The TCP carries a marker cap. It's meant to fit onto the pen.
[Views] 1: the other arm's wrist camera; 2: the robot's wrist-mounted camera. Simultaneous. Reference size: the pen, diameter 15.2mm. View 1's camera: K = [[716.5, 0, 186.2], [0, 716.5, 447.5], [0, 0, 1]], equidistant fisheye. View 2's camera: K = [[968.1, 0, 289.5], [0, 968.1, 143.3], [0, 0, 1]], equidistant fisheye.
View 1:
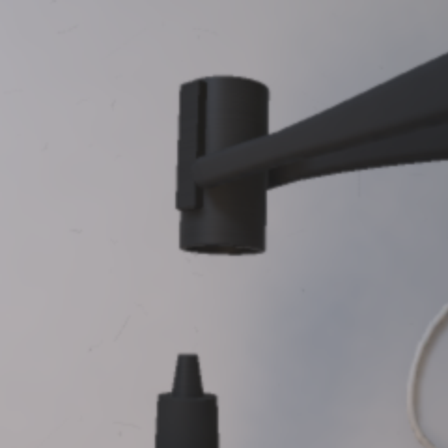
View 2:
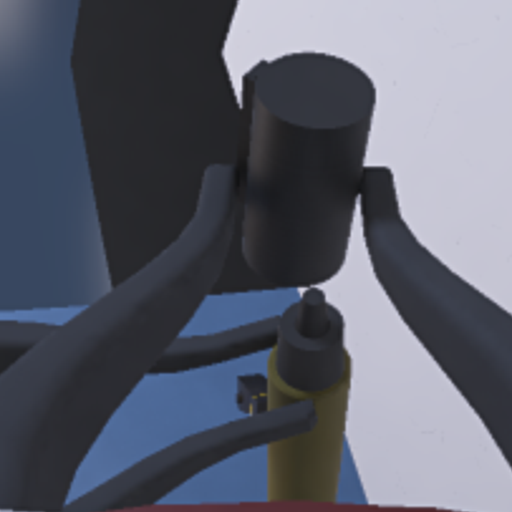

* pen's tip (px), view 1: (188, 354)
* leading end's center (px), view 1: (222, 250)
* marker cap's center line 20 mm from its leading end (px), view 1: (224, 161)
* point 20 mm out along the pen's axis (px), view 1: (189, 266)
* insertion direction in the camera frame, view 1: [-0.01, 0.97, 0.23]
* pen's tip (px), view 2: (313, 296)
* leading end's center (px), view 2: (294, 248)
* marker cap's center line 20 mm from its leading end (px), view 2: (305, 167)
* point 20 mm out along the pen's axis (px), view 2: (317, 228)
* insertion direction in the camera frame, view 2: [-0.02, 0.75, 0.66]
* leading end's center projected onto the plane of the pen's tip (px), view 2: (291, 328)
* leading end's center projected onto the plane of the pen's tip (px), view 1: (220, 357)
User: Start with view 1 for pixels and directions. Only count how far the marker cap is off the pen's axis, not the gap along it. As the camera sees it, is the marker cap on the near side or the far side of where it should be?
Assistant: the near side
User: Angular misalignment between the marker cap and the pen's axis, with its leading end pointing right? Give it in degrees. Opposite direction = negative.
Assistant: -1
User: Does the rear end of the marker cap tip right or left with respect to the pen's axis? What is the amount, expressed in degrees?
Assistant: right, 1°
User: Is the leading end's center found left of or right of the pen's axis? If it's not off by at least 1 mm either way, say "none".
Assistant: right
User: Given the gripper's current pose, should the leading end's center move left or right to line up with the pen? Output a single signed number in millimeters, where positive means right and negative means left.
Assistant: -7
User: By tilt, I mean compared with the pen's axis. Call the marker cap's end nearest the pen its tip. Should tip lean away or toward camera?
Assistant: away
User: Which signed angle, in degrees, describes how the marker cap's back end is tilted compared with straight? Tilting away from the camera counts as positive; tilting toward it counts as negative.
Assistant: +4°
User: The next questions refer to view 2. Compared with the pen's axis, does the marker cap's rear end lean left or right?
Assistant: right
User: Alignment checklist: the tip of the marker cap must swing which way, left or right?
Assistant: right
